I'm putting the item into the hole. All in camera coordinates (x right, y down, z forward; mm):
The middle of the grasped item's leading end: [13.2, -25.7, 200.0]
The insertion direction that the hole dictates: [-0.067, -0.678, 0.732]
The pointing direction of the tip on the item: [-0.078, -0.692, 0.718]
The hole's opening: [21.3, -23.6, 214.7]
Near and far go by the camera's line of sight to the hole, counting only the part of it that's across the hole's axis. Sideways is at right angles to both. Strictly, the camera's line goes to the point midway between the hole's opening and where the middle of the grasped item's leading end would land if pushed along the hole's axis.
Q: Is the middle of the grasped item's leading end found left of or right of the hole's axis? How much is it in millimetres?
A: 5.8 mm left
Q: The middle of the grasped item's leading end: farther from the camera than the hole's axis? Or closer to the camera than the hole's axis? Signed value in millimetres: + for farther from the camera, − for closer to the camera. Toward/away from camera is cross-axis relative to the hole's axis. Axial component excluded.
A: -13.1
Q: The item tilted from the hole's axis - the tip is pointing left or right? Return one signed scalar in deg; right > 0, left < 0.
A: 0
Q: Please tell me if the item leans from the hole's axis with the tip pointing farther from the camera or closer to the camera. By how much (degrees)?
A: 1 deg closer
